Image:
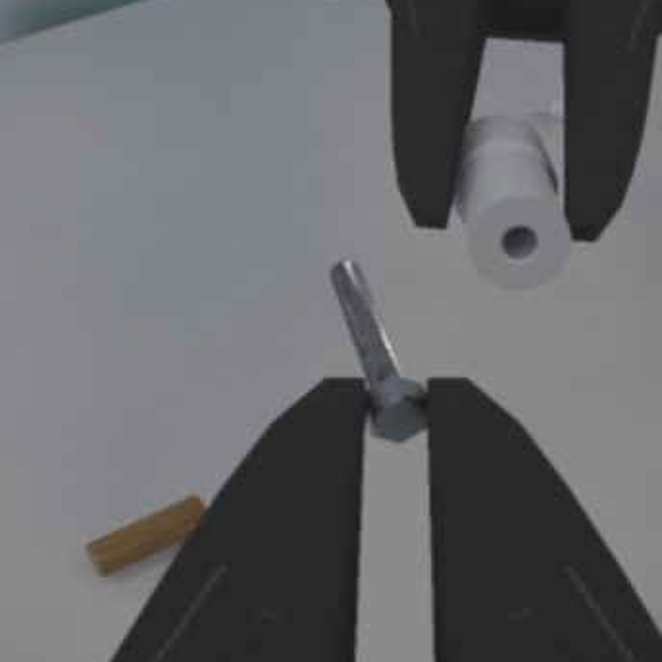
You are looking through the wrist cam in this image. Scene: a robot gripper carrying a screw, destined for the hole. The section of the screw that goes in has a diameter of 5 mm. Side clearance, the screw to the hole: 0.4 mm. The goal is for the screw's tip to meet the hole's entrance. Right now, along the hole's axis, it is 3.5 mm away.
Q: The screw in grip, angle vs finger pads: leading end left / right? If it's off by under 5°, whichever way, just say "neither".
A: left

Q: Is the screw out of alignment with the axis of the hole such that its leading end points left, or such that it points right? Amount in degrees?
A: 13° left

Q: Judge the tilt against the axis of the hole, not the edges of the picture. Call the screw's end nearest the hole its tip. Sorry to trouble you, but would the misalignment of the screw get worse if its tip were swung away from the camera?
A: No

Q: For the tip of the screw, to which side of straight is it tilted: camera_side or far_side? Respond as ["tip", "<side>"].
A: ["tip", "camera_side"]

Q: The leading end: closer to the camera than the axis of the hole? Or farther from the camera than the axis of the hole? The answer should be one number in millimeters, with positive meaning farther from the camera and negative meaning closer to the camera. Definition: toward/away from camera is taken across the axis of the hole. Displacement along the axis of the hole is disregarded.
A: +1
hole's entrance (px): [520, 244]
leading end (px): [344, 271]
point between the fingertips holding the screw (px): [396, 388]
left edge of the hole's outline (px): [502, 245]
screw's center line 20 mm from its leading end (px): [372, 347]
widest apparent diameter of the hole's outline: 36 px
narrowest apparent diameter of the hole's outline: 33 px
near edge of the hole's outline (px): [519, 227]
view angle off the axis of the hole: 24°
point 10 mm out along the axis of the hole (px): [527, 270]
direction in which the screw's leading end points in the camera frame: [-0.23, -0.47, 0.85]
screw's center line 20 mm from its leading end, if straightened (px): [337, 331]
